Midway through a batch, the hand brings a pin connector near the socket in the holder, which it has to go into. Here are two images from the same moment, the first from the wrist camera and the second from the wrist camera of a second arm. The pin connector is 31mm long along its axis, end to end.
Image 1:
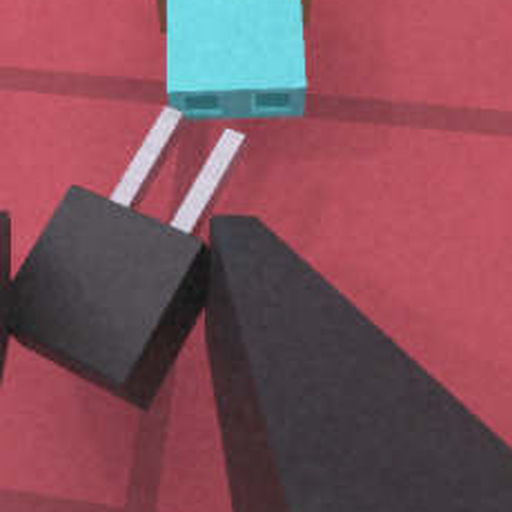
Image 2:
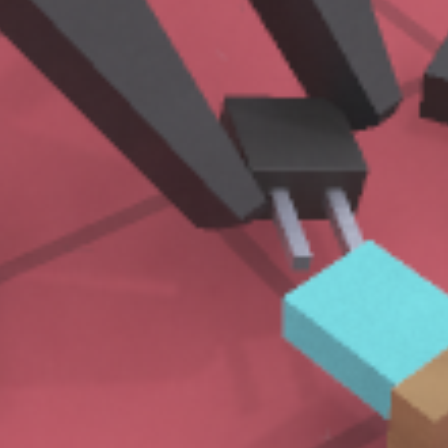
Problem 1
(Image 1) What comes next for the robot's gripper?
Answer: Swing the pin connector's rear end 29 degrees to the right, pivoting on its tip. Turn it 12 degrees clockwise, as seen from its rear end. Shift the pin connector 3.4 mm to the right. Then push it straight in.

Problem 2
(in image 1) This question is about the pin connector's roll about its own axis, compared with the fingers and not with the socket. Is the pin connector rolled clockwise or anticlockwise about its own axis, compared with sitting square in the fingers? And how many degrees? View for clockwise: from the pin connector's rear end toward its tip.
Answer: anticlockwise, 20 degrees

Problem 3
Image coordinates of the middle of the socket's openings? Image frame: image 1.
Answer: (236, 104)

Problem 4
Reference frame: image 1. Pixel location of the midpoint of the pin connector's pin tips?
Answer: (206, 125)

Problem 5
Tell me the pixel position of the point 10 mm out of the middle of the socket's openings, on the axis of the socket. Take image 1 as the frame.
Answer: (238, 185)

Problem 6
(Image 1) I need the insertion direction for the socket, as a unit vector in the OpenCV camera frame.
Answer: [0.04, -0.90, 0.43]

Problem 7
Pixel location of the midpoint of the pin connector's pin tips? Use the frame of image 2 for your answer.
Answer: (330, 262)

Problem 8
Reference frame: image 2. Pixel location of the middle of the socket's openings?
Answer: (326, 288)

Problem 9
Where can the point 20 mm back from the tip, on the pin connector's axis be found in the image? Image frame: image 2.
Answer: (293, 168)

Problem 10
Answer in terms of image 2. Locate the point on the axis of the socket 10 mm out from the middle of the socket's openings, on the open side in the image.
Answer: (274, 248)

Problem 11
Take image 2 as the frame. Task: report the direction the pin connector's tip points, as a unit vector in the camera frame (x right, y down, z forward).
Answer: [0.22, 0.71, -0.67]

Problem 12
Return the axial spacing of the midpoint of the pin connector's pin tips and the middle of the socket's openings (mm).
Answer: 2.7 mm

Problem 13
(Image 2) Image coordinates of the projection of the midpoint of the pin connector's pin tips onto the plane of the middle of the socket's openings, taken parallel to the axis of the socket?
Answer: (345, 273)

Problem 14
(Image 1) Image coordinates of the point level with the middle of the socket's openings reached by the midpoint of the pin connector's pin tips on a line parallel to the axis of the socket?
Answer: (206, 104)

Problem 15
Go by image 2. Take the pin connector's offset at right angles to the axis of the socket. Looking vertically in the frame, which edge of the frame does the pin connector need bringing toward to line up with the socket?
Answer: The bottom edge

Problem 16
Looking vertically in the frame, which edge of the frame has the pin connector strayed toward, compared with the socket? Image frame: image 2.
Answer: The top edge

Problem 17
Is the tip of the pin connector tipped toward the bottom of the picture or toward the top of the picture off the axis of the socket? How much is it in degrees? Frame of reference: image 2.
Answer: down, 22 degrees

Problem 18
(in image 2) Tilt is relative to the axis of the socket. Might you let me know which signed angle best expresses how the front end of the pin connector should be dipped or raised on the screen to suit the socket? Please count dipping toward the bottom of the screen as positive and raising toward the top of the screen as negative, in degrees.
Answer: -22°
